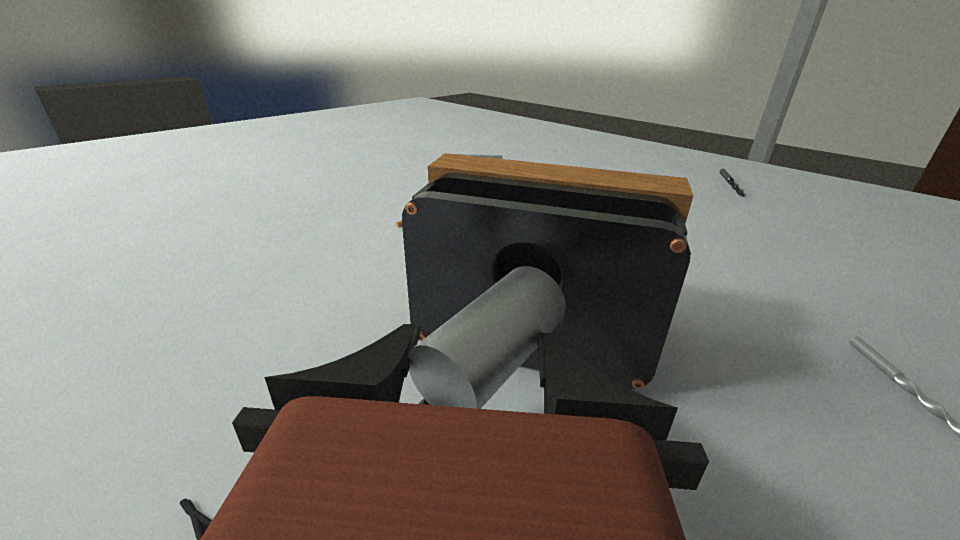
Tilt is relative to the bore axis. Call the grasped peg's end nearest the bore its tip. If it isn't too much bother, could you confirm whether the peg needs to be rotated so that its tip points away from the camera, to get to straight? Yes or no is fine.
Yes
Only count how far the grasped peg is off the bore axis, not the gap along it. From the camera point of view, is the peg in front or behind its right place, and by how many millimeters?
Behind, 1.4 mm
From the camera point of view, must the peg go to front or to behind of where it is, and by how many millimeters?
To front, 1.4 mm
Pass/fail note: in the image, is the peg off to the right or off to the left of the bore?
Off to the right
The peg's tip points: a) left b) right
b
